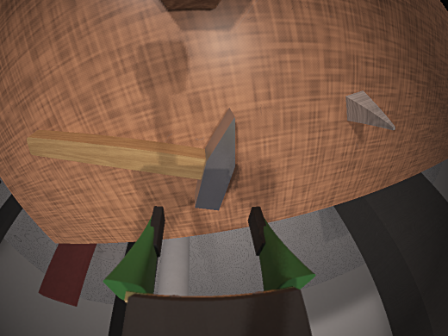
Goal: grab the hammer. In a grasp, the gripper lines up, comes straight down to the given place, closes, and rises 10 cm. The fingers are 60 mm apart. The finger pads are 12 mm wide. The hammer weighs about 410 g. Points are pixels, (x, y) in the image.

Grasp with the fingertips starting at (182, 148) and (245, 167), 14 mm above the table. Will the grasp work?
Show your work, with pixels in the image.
Way in: a finger hits the hammer at (179, 156).
Answer: No.
